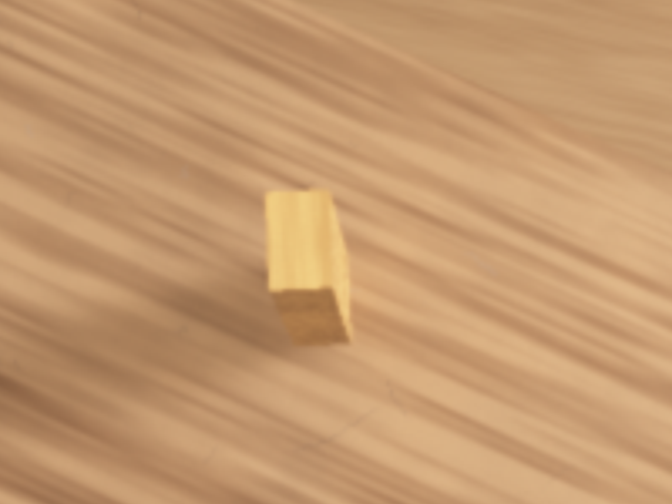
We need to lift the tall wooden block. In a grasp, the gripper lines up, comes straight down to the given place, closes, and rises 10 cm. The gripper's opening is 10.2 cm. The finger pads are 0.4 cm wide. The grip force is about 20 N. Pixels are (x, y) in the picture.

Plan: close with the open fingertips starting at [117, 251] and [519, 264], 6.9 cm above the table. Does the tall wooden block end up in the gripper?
Yes
